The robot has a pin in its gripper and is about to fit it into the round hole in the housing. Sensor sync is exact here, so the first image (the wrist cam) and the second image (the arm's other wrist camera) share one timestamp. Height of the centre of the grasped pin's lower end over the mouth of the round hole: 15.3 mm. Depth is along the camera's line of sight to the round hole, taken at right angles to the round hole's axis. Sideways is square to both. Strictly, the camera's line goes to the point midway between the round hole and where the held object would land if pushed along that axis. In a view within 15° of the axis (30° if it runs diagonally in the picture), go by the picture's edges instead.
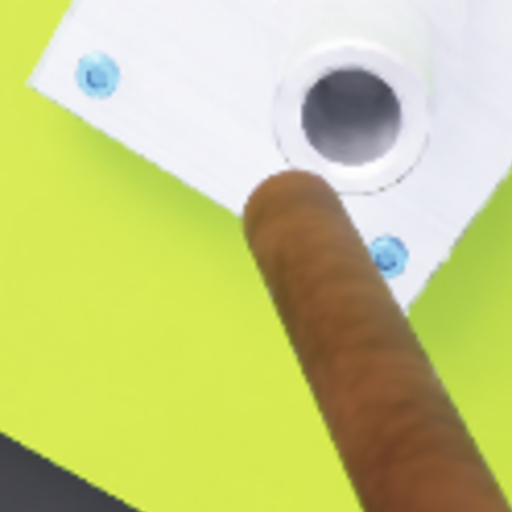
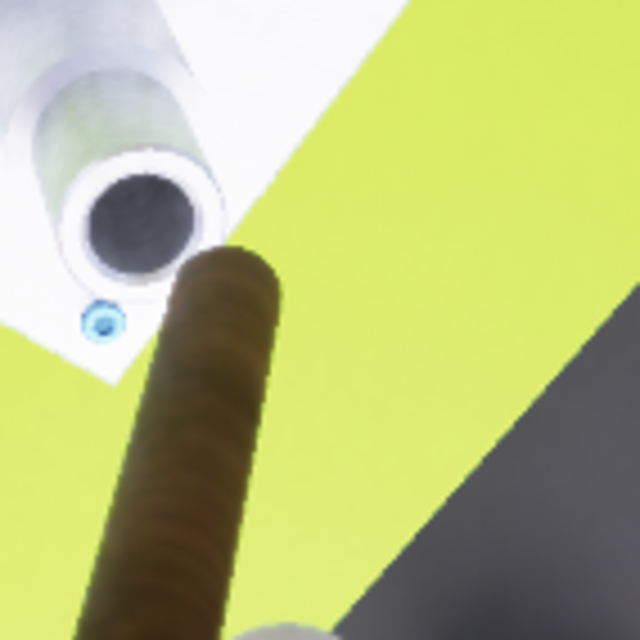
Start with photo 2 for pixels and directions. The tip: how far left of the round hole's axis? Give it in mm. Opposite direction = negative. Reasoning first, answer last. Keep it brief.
Tip at [226, 296], round hole at [142, 228]
Gap along the axis ≈ 15.3 mm
Pushed straight in, it lands at [187, 208]
Its miss has a component of 49.8 px right
Scale that way ≈ 13.92 px/mm
Offset = 49.8 / 13.92 = 3.6 mm
So: -3.6
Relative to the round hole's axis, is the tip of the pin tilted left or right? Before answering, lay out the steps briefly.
Tip at [226, 296]
30 mm back along its center line: [173, 526]
If it were straight, that would be at [326, 524]
The difference has a component of 142.1 px left
At about 18.23 px/mm, that's 142.1 / 18.23 = 7.8 mm
Its tail end leans asin(7.8 / 30) = 15° that way, so its tip points right
So: right
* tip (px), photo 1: [292, 218]
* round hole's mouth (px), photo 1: [351, 121]
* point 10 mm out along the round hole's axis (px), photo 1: [342, 171]
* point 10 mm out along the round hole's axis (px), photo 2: [164, 285]
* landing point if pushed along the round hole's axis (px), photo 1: [309, 138]
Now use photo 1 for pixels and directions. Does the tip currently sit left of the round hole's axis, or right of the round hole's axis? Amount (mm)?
2.9 mm left
